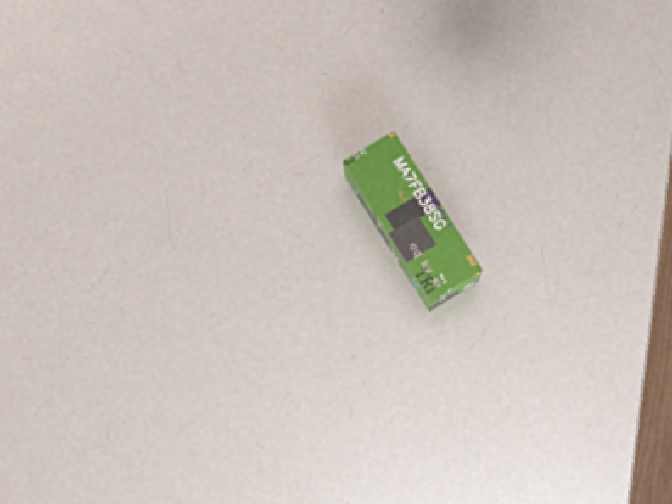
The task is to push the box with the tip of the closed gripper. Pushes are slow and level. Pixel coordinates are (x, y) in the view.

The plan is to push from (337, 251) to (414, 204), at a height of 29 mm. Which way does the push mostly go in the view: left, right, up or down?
right

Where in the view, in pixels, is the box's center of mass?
(411, 222)

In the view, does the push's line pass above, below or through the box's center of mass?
Above it

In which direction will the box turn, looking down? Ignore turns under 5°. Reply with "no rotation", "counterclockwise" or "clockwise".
clockwise
